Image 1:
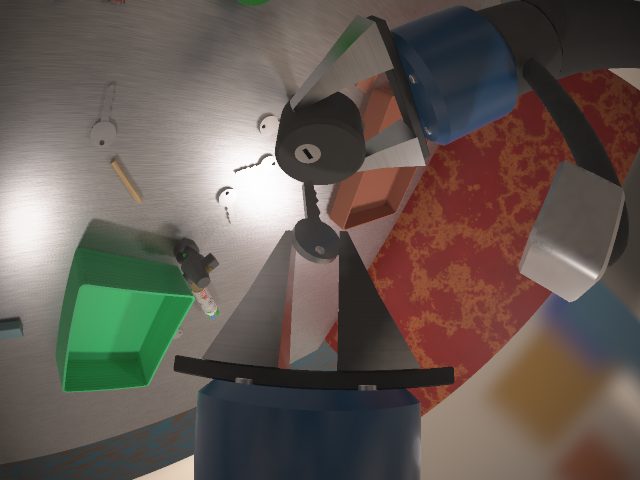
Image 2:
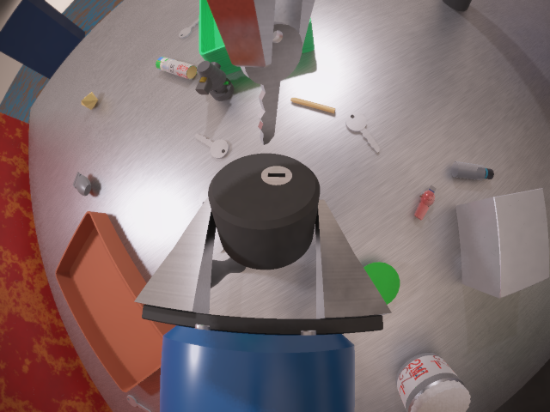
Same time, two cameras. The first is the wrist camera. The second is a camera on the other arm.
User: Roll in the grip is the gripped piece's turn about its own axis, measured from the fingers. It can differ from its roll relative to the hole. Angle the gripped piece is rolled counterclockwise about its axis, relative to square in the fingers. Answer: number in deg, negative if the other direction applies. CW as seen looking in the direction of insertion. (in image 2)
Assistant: -29

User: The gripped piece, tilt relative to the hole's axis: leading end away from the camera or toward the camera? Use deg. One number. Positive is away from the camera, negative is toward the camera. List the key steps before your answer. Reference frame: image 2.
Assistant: If it were straight, the gripped piece would be seen about 59° from end-on
It's seen about 49° from end-on
Its rear end leans 59 - 49 = 10° toward the camera, so its leading end points away from the camera
Answer: 10

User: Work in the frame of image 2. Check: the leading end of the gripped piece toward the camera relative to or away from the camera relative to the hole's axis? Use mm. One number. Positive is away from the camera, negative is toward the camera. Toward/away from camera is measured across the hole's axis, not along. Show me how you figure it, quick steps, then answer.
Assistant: Image 2: leading end at x=264, y=142, hole at x=276, y=175
Image 1: leading end at x=309, y=182, hole at x=307, y=153
Let g be the gap along the axis, d the offset away from image 2's camera, and s the offset to the right in image 2
s ≈ -4.5 mm
In image 2 it looks 12.7 mm out along the axis: 0.79 g + 0.62 d + 0.02 s = 12.7
In image 1 it looks 1.3 mm across the axis (right is positive): -0.82 d - 0.57 s = 1.3
Solving: g = 15.0 mm, d = 1.5 mm
Answer: 1.5

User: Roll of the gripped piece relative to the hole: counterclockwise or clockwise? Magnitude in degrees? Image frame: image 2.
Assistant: Counterclockwise, 36°

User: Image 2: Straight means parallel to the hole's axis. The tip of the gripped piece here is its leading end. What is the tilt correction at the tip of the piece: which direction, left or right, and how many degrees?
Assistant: Right, 5°

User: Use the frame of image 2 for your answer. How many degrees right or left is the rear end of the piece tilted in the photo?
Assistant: 5° right.

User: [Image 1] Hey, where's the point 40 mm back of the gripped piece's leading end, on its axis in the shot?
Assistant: x=317, y=247

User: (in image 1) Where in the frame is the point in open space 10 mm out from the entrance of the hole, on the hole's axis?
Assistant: x=307, y=167

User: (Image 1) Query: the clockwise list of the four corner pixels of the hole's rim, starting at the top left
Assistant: x=301, y=149, x=306, y=148, x=313, y=157, x=309, y=159

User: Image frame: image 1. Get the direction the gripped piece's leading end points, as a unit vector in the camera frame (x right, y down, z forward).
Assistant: [-0.14, -0.75, 0.64]

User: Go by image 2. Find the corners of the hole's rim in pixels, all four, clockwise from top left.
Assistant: x=268, y=173, x=285, y=173, x=285, y=177, x=267, y=176

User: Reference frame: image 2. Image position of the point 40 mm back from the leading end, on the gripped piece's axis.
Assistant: x=273, y=42

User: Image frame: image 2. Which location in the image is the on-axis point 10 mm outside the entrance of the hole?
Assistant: x=276, y=155

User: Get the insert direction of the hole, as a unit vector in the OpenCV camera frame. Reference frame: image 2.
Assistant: [-0.02, 0.71, 0.70]

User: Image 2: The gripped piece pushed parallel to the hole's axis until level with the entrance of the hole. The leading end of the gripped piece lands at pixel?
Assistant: x=265, y=173

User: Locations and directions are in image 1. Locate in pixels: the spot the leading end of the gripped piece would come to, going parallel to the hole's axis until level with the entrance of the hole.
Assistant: x=310, y=160

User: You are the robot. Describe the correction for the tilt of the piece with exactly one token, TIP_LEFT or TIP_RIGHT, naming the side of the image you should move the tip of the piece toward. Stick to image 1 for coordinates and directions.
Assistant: TIP_RIGHT

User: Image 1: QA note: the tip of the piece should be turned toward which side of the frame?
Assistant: Right
